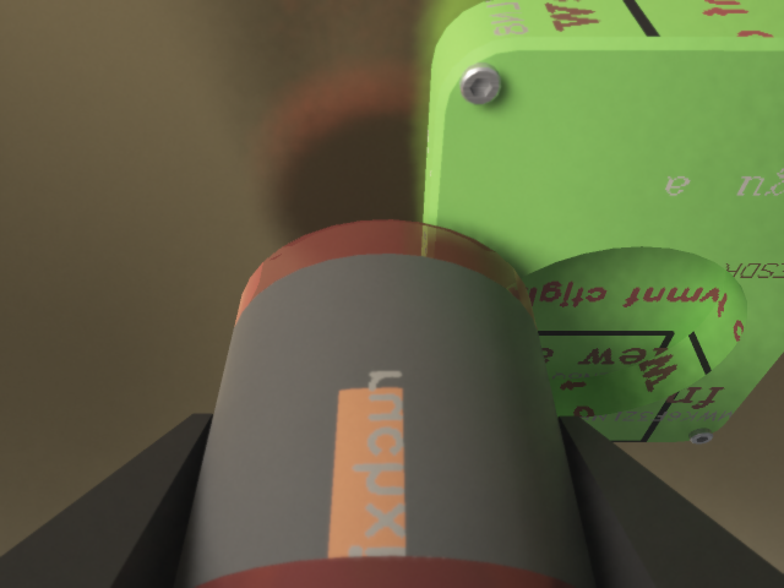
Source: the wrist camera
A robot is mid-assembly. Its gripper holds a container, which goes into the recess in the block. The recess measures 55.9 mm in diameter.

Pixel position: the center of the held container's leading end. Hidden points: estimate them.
[385, 323]
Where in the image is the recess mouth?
[599, 346]
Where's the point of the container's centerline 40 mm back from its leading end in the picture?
[385, 538]
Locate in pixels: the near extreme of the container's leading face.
[349, 224]
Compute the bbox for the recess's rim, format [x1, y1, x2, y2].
[463, 247, 747, 417]
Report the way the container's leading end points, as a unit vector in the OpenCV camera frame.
[-0.01, -0.73, 0.69]
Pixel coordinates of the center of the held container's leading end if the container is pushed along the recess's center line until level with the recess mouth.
[385, 311]
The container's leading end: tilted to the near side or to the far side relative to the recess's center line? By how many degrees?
Far side, 1 deg
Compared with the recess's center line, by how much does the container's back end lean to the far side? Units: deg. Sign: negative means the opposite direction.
-1
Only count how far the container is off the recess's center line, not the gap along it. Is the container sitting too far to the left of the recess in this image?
Yes
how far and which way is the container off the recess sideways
40.1 mm left
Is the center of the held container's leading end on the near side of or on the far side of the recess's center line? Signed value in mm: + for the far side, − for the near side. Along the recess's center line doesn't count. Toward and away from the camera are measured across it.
-20.6
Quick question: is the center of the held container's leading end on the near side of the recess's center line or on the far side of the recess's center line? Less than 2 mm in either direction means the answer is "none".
Near side
